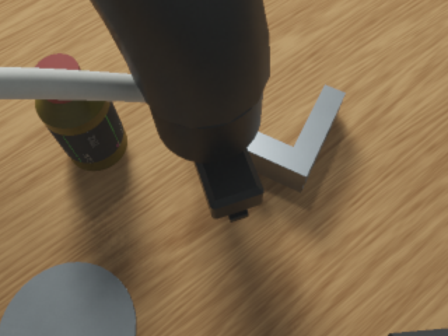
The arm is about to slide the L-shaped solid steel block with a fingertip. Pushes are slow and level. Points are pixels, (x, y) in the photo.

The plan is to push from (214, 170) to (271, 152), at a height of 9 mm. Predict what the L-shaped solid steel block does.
It slides, and turns clockwise by about 10° (seen from above).
